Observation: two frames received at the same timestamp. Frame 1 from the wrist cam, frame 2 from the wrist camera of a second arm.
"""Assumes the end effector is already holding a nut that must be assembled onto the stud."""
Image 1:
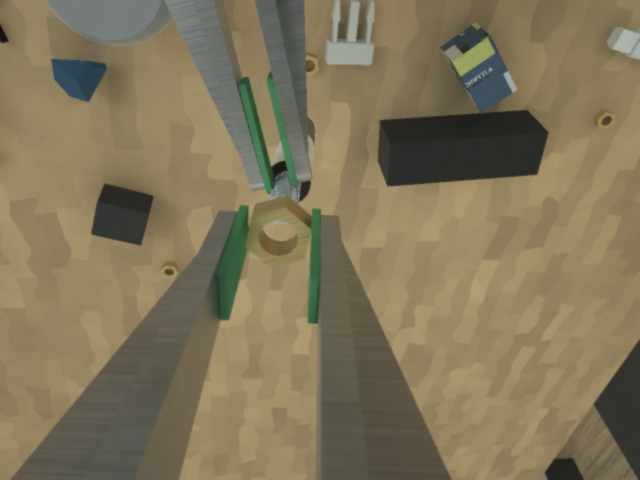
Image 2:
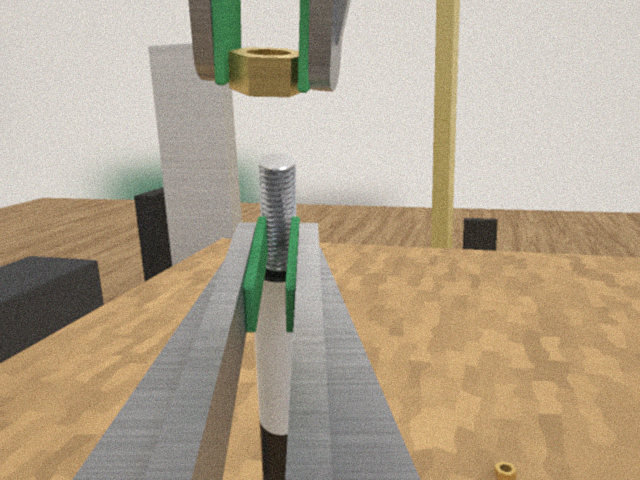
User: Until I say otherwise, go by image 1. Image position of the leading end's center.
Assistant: (280, 224)
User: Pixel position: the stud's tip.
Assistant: (281, 210)
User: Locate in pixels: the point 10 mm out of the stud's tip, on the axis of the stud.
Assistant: (278, 223)
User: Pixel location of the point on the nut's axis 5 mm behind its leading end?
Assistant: (278, 234)
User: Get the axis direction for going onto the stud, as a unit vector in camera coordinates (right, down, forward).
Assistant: [0.01, -0.36, 0.93]
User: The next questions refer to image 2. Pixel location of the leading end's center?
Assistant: (268, 90)
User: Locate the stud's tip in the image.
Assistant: (277, 160)
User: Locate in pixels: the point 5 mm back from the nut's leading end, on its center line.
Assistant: (268, 62)
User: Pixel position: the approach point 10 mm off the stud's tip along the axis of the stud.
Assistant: (276, 113)
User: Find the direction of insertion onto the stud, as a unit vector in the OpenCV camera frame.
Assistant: [-0.02, 0.83, 0.55]
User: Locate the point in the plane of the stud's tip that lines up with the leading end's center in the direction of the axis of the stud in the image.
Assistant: (270, 162)
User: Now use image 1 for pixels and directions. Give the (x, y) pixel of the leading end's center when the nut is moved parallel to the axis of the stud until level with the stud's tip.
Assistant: (285, 204)
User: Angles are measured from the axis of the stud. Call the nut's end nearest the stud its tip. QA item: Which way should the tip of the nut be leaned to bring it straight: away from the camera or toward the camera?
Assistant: The tip should be leaned 6° away from the camera.
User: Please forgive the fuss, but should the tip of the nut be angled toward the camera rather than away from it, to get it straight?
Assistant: No
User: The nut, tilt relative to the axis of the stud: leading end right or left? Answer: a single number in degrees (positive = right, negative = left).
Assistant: -2
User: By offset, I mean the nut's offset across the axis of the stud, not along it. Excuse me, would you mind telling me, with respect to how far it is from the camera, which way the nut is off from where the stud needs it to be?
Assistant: Too near the camera
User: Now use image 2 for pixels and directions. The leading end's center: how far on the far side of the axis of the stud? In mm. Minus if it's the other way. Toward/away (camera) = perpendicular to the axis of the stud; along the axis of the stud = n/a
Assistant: -1.2
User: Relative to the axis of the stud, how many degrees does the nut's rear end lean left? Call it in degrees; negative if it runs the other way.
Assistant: -2
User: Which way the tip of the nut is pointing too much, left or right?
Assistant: It points too much to the left.
